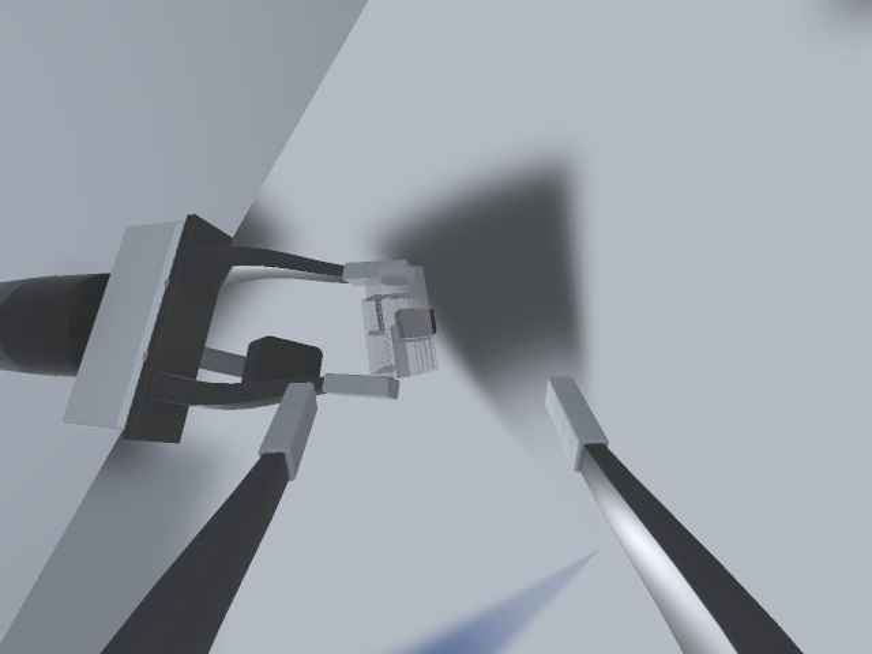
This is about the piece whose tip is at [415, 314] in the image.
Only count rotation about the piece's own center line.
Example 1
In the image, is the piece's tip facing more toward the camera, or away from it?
Toward
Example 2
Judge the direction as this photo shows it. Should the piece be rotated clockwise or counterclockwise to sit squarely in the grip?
Clockwise
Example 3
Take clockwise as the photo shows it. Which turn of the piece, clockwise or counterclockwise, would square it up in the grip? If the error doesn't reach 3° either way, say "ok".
Clockwise
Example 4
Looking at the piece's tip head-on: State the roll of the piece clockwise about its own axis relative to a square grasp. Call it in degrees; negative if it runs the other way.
-17
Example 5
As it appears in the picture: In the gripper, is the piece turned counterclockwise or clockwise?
Counterclockwise
